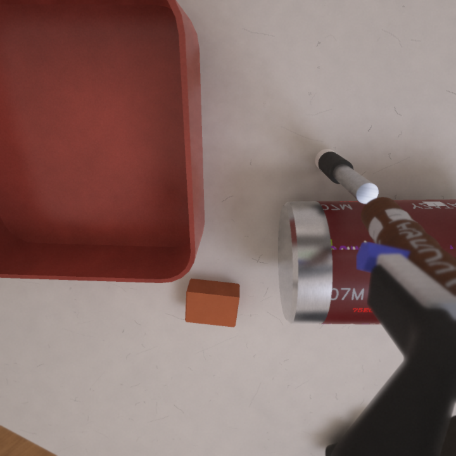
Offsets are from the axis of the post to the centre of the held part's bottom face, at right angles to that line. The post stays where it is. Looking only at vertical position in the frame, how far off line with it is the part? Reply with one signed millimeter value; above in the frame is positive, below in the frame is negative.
-3.4 mm
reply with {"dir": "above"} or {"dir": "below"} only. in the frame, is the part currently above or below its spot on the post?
{"dir": "below"}
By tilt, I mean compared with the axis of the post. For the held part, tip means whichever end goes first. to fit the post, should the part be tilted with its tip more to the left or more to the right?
left
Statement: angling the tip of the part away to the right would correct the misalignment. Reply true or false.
false
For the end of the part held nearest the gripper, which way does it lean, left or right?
left
